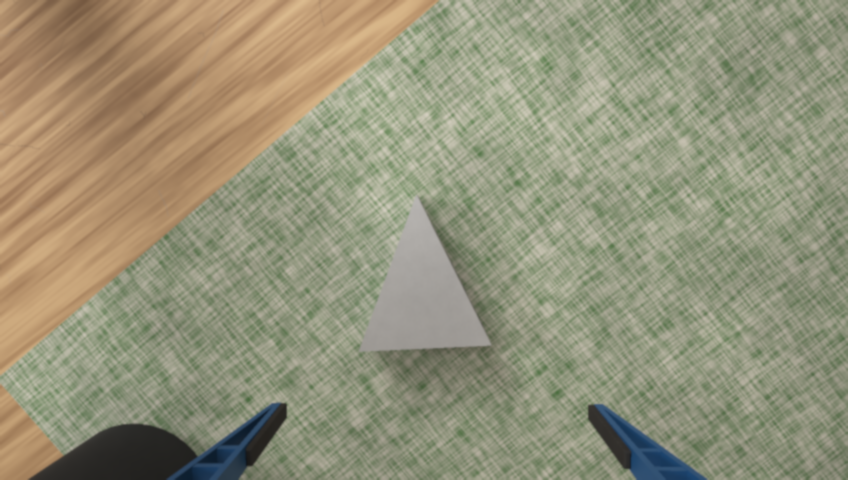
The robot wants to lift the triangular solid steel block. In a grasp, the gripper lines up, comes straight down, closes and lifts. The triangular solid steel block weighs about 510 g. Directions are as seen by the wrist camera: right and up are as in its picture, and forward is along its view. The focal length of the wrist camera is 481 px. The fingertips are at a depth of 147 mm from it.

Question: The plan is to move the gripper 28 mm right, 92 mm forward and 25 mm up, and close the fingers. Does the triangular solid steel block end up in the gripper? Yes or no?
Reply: No

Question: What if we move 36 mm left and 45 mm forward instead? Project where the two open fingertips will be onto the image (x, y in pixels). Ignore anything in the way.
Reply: [229, 370] and [458, 370]

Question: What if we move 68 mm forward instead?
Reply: [330, 356] and [535, 357]
